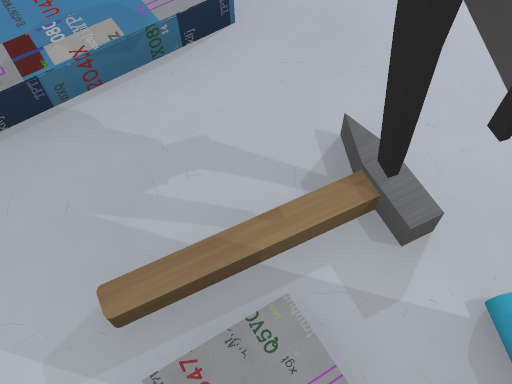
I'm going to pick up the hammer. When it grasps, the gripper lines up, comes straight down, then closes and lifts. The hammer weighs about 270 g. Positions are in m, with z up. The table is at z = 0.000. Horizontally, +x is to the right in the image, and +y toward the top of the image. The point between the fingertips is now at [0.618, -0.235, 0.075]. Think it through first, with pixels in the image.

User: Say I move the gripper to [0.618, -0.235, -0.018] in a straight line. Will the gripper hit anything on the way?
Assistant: Path of the gripper's tip: [444, 149] to [397, 239]
Height above the table: 0.075 m to -0.018 m
After 0.076 m, a finger hits the table at [447, 219].
Answer: Yes.
